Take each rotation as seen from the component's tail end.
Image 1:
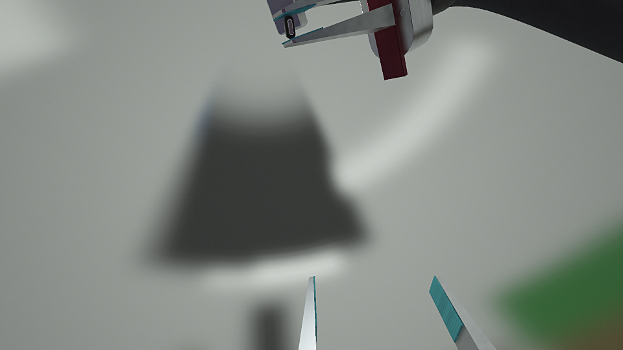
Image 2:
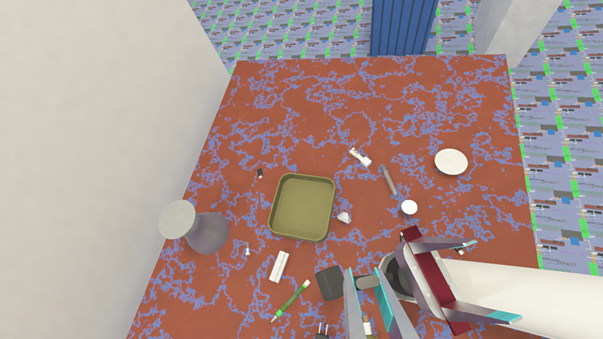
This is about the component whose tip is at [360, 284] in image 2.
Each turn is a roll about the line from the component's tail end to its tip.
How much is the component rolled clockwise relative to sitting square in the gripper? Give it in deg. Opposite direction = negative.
-12
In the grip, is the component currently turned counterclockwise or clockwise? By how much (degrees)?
counterclockwise, 12°
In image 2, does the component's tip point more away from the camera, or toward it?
away
